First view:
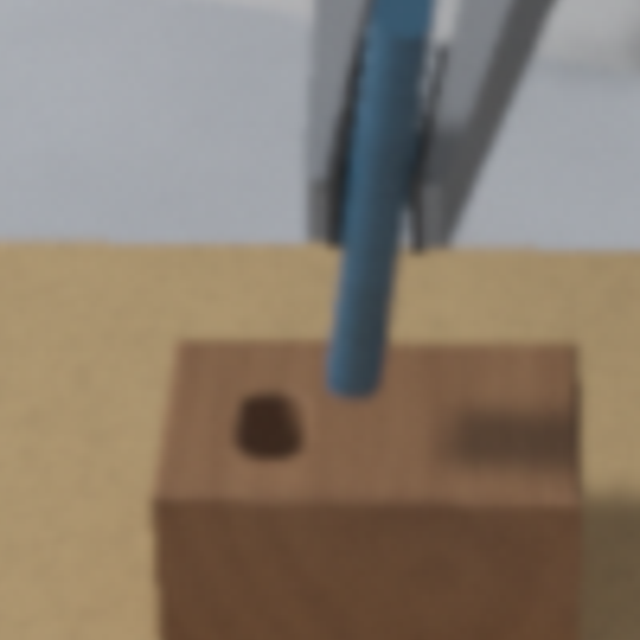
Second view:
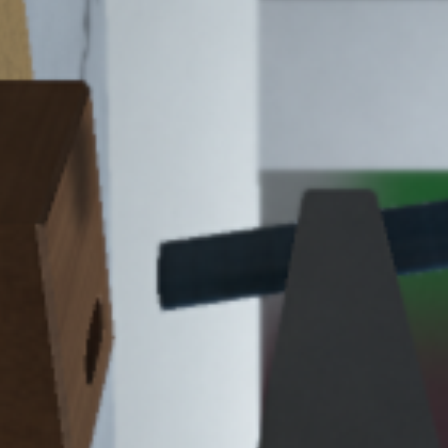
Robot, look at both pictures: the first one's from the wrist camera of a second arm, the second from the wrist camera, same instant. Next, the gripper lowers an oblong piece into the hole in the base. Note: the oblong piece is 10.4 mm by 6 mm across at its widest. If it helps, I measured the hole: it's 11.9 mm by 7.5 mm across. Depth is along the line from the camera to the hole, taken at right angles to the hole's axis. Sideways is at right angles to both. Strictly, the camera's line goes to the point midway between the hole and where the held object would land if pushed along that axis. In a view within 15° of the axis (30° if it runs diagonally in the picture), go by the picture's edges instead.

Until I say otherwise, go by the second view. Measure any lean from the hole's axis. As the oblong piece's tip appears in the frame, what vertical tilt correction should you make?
Tip tilted up

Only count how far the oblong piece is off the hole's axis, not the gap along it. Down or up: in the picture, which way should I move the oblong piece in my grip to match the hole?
down

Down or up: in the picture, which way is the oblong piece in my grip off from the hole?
up

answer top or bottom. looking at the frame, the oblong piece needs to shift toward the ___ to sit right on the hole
bottom

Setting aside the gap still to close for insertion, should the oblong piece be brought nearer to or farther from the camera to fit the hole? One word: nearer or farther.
farther

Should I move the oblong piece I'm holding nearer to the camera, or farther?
I should move it farther.

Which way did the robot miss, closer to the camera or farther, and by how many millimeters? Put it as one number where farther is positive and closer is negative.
-5.1 mm
